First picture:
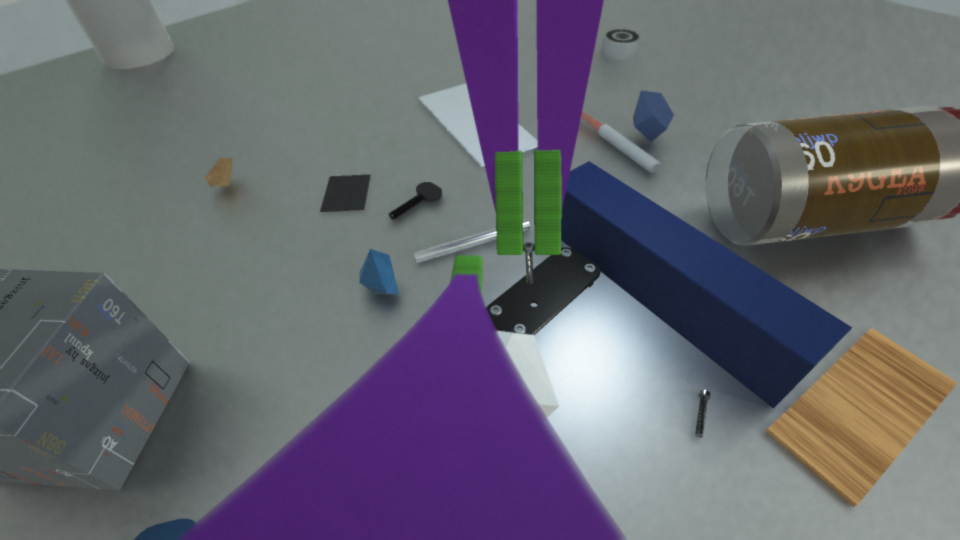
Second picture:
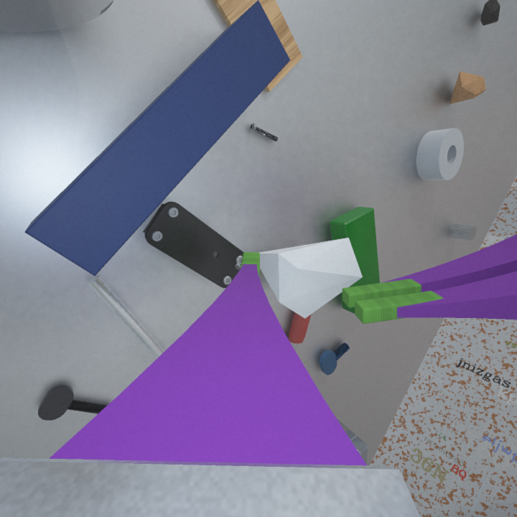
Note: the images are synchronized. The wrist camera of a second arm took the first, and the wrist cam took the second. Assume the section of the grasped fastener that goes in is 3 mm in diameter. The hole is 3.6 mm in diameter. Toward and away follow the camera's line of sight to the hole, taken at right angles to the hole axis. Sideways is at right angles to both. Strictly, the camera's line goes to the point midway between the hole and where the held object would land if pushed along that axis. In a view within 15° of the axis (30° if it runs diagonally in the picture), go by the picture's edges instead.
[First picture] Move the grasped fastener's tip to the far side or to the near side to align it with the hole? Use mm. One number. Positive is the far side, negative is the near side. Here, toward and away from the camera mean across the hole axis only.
3.3
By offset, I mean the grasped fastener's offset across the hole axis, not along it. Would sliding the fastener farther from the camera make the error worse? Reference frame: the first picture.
No
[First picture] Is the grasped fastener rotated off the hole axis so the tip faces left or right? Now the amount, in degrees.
Right, 4.4°
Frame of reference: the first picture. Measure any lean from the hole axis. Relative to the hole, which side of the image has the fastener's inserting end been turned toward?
Right
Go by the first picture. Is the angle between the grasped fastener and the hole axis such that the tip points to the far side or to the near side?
Near side
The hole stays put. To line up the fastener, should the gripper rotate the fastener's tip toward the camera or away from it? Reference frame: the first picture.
Rotate the tip 5.1° away from the camera.
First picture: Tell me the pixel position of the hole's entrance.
(534, 303)
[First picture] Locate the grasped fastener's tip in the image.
(529, 281)
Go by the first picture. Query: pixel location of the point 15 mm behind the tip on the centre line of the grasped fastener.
(528, 254)
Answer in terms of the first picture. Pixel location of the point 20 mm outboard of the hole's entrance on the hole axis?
(536, 275)
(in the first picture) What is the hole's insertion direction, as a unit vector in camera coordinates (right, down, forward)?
[0.03, 0.66, 0.75]
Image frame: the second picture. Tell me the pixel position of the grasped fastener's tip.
(237, 265)
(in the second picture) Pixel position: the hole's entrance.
(216, 254)
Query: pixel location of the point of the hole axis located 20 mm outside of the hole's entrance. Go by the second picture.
(232, 262)
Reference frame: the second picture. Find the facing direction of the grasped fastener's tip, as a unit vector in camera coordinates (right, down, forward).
[-0.47, -0.30, 0.83]
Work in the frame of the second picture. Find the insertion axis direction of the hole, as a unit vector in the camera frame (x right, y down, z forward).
[-0.55, -0.22, 0.80]
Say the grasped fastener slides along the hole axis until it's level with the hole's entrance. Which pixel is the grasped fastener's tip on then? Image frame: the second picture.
(221, 258)
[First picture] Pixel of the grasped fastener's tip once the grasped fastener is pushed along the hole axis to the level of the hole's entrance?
(527, 308)
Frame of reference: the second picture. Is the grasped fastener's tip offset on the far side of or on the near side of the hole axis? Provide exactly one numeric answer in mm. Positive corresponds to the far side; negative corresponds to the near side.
4.1
